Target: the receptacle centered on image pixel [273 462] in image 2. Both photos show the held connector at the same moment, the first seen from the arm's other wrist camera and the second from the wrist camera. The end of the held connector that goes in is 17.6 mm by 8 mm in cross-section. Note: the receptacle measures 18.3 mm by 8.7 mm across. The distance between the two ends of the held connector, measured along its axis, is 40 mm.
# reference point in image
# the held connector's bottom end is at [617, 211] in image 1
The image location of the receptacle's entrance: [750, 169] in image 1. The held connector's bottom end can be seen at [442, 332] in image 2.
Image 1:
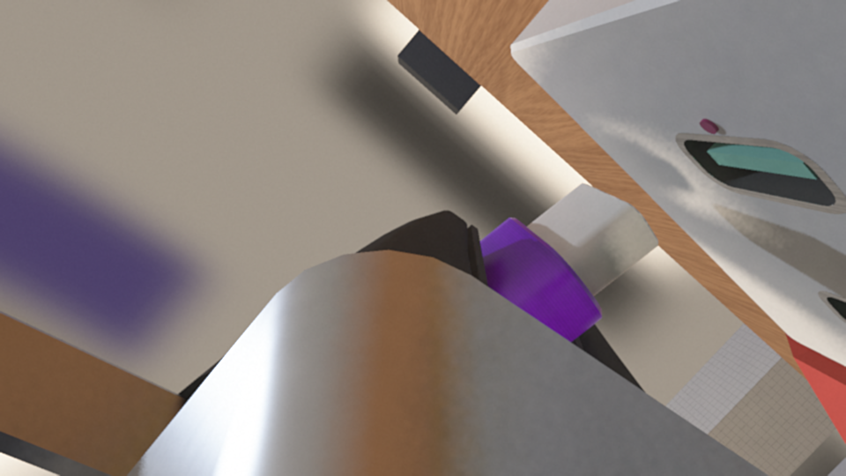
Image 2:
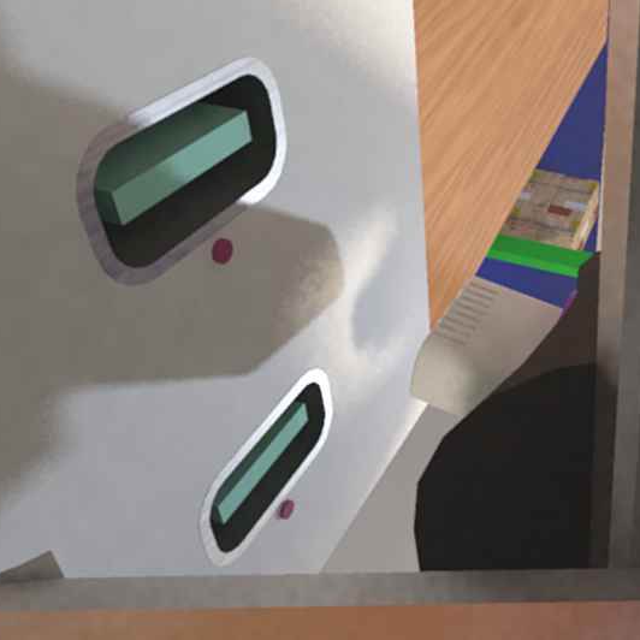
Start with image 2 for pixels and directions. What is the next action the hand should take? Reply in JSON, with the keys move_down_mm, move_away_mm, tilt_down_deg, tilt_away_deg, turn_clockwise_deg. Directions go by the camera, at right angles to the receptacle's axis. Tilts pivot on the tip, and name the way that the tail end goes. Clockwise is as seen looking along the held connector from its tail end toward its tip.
{"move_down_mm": 17.5, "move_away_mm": -11.8, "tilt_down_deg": -6, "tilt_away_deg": -8, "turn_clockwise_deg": -5}
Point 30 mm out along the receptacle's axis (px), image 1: [562, 373]
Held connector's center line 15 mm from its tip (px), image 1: [537, 275]
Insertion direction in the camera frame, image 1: [0.65, -0.75, -0.08]
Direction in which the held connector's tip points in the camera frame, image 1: [0.78, -0.63, -0.06]
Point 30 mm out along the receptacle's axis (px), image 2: [571, 557]
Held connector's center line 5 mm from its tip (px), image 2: [484, 348]
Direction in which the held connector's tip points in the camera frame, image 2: [-0.93, -0.35, 0.12]
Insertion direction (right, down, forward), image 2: [-0.94, -0.23, 0.24]
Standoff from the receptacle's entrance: 9 mm
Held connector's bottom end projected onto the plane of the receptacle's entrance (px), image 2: [374, 315]
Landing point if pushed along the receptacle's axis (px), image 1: [658, 166]

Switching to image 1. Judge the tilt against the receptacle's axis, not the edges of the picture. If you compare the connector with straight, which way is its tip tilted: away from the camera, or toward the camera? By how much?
Away from the camera, 4.2 degrees

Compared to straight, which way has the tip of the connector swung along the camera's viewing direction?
Away from the camera
